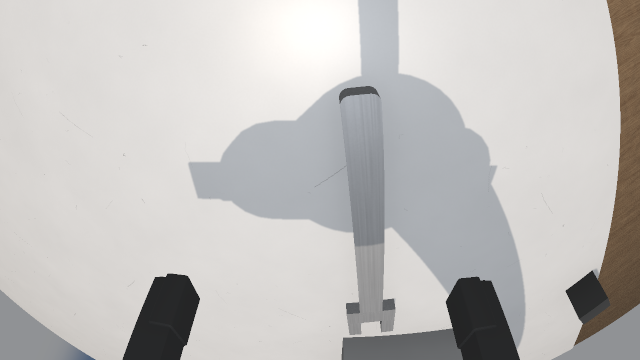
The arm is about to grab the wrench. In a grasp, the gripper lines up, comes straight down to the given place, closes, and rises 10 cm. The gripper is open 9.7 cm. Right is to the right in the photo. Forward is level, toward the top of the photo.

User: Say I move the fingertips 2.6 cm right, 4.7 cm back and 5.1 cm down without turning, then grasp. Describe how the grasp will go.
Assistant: It's held firmly, and lifts cleanly.
